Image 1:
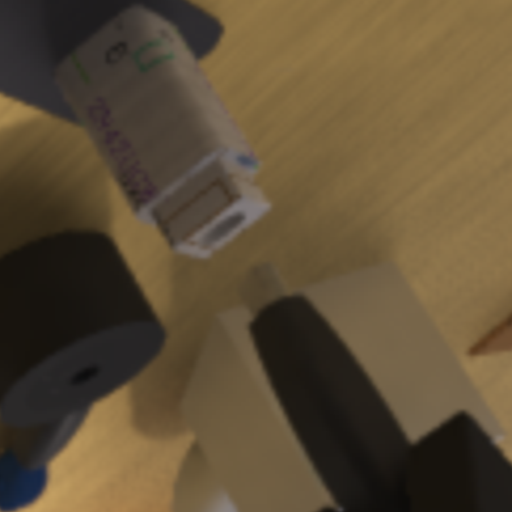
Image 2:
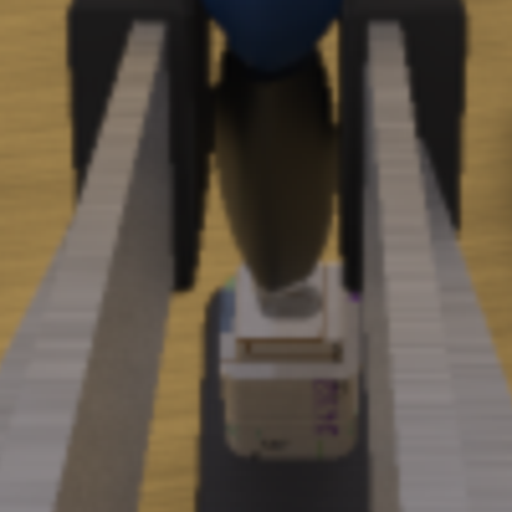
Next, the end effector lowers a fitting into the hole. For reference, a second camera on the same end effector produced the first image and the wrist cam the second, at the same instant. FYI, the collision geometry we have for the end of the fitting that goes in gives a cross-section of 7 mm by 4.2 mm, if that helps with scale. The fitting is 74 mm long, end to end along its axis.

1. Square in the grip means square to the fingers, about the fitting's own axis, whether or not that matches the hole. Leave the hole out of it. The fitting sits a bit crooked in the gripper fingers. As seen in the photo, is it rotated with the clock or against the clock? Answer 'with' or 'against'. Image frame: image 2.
against

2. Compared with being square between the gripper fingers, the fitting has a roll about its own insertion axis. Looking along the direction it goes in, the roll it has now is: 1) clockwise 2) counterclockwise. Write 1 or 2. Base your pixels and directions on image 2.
2

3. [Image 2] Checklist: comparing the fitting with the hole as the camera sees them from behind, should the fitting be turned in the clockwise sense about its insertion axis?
Yes

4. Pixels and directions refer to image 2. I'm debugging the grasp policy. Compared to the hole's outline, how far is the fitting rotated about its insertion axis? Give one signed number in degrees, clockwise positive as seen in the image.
-27°

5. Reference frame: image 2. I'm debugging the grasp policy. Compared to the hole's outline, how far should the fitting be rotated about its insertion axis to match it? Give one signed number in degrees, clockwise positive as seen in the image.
27°

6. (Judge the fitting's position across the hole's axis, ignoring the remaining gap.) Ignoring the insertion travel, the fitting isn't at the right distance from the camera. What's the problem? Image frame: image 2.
It's too close to the camera.

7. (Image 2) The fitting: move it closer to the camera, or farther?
Farther

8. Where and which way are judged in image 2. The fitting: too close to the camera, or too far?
Too close

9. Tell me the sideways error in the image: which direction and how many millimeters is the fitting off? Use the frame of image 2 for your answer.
Left, 1 mm
